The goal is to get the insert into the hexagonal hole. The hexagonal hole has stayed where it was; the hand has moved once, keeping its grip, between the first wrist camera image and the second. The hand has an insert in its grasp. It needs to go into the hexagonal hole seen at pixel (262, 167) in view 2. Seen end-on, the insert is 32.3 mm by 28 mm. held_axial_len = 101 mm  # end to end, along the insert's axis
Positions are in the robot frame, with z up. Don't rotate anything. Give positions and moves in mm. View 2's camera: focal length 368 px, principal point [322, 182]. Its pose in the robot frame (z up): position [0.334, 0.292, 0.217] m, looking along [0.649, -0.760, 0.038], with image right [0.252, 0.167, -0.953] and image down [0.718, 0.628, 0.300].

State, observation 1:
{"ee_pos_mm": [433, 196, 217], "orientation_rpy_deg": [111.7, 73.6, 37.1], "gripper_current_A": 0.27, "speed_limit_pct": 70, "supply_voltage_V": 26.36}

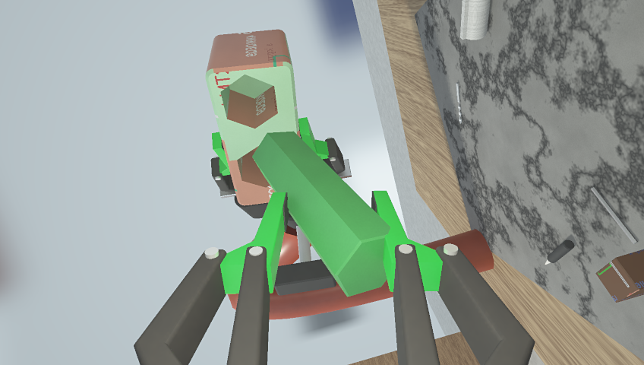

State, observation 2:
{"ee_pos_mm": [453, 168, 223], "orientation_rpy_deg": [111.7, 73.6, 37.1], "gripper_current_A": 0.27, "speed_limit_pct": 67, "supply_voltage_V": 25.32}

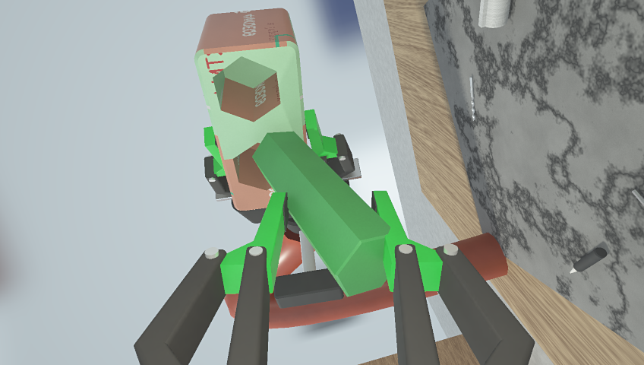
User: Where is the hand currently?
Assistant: [453, 168, 223]

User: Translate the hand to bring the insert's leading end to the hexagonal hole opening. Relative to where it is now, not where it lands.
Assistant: [10, -5, 13]
